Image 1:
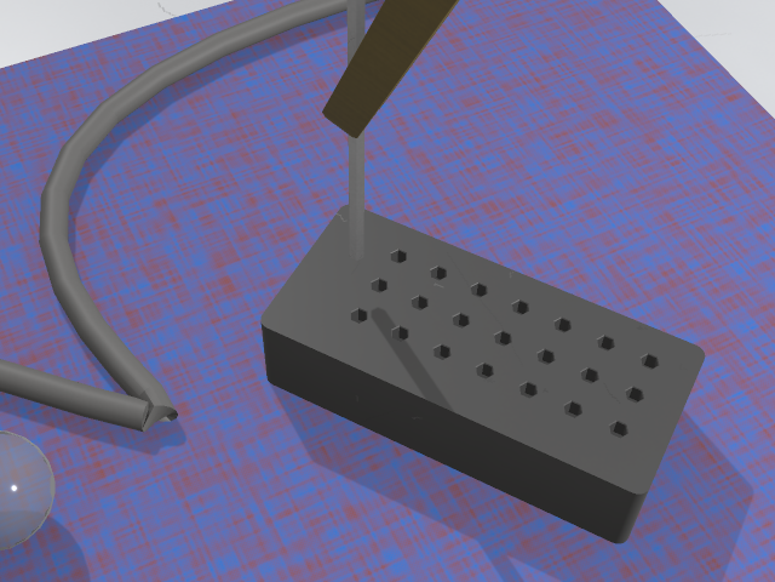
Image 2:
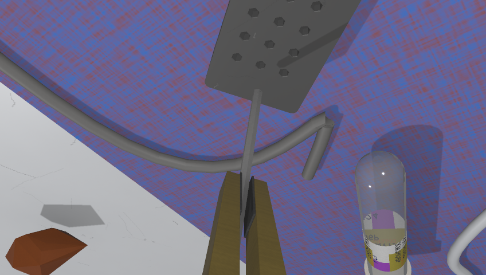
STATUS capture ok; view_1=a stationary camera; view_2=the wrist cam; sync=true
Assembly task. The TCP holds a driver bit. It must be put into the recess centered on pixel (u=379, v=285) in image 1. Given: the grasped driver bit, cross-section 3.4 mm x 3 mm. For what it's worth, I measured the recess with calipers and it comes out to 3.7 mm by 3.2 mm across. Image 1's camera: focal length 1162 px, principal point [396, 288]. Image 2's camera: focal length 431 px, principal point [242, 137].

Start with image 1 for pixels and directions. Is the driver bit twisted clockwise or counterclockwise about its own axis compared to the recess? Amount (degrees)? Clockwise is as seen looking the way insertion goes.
0 deg

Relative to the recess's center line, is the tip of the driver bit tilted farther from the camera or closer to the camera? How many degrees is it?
0 deg

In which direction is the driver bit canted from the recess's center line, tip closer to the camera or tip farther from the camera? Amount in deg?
0 deg

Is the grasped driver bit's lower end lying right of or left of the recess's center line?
Left

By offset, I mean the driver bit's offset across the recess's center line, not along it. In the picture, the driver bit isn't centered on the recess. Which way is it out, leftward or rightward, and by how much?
Leftward, 5 mm
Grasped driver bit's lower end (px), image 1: [356, 254]
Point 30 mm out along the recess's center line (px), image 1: [381, 190]
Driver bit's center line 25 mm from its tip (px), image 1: [356, 171]
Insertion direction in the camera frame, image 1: [-0.03, 0.61, 0.79]
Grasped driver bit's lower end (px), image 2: [257, 91]
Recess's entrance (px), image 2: [260, 65]
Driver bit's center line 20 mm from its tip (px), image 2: [251, 131]
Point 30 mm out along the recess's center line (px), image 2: [251, 123]
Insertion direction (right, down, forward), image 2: [0.13, -0.73, 0.68]
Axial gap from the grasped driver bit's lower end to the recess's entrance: 9 mm
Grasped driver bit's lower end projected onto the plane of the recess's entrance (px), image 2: [260, 75]
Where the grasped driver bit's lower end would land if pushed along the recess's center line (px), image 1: [356, 281]
